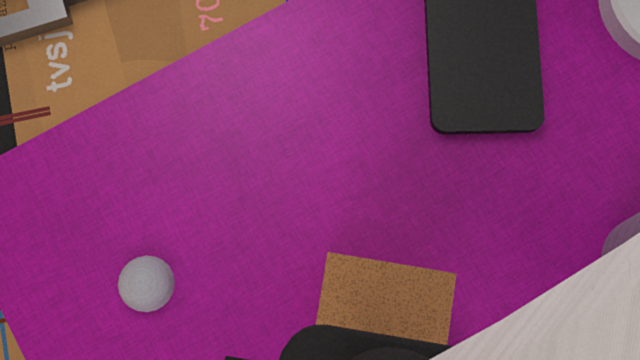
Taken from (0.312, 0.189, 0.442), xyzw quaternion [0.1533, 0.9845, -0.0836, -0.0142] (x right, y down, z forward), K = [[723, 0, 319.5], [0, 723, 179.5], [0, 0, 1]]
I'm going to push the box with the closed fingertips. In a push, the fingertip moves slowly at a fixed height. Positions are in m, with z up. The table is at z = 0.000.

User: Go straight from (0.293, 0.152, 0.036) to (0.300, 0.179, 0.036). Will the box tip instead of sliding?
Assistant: No
